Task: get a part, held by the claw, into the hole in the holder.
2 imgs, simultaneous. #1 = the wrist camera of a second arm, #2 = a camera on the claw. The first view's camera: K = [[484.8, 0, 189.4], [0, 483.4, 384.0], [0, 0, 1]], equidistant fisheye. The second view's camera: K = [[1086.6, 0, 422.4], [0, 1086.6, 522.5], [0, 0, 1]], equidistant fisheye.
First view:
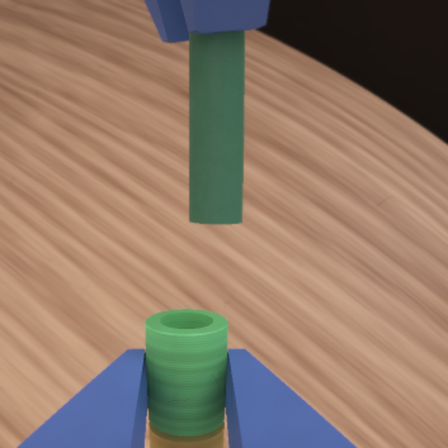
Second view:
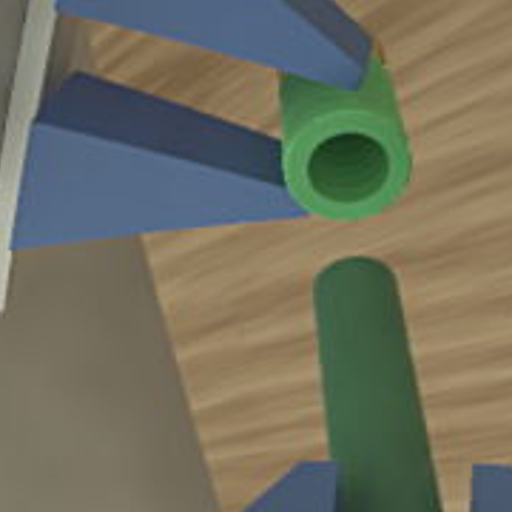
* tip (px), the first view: (215, 221)
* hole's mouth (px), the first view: (186, 320)
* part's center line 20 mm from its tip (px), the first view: (216, 138)
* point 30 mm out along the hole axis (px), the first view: (186, 199)
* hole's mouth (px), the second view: (348, 168)
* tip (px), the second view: (355, 291)
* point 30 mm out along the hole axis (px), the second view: (365, 273)
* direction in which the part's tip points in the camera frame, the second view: [-0.13, -0.74, 0.66]
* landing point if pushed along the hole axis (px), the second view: (342, 204)
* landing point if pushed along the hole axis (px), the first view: (213, 318)
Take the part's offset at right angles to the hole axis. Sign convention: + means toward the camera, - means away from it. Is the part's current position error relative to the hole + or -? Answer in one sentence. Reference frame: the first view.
The error is -.
